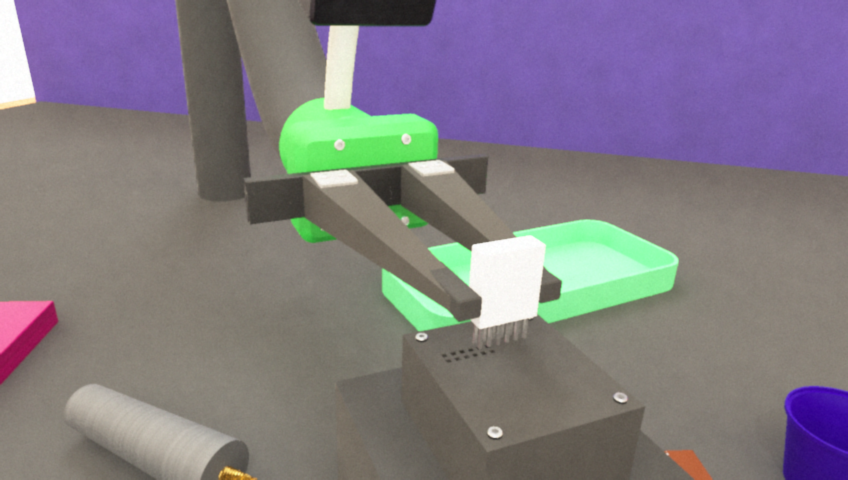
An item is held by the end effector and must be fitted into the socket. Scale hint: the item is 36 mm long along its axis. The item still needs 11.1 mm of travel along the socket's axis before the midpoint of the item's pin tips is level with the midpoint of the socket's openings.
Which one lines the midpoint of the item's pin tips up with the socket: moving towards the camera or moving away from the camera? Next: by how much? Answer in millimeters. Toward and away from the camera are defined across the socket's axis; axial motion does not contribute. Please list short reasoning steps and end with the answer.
Bottom at [499, 340], socket at [468, 353]
Gap along the axis ≈ 11.1 mm
Pushed straight in, it lands at [496, 367]
Its miss has a component of 11.2 px towards the camera
Scale that way ≈ 1.6 px/mm
Offset = 11.2 / 1.6 = 7.0 mm
So: away, 7.0 mm

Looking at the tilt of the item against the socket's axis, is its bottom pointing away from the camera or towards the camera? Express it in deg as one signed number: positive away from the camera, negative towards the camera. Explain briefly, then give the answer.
If it were straight, the item would be seen about 58° from end-on
It's seen about 58° from end-on
Its tail end leans 58 - 58 = 0°
So: 0

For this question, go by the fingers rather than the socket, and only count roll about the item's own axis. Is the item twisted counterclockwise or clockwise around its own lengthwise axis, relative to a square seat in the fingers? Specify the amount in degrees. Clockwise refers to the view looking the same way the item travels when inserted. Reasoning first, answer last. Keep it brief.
Across its bottom, its midline runs from [475, 345] to [522, 334]
Square in the fingers, that would run from [475, 345] to [522, 334]
So it's rolled about 0°
So: 0 deg

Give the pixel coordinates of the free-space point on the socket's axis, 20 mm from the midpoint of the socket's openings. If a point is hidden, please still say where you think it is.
[472, 304]

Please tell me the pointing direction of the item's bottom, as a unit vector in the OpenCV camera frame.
[-0.03, 0.91, 0.41]

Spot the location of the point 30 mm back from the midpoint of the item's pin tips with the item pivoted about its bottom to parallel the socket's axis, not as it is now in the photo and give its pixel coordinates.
[507, 260]
